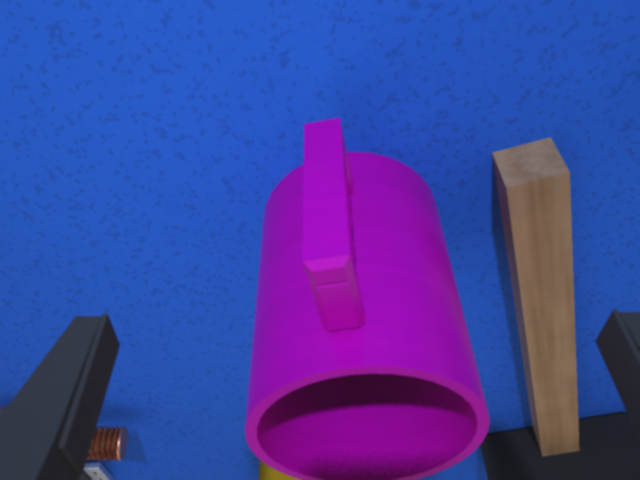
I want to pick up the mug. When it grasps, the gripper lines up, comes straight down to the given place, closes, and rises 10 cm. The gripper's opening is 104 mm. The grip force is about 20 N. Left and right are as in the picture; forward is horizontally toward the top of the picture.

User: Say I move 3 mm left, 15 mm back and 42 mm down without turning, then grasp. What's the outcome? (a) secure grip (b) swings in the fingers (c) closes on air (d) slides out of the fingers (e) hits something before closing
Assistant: a
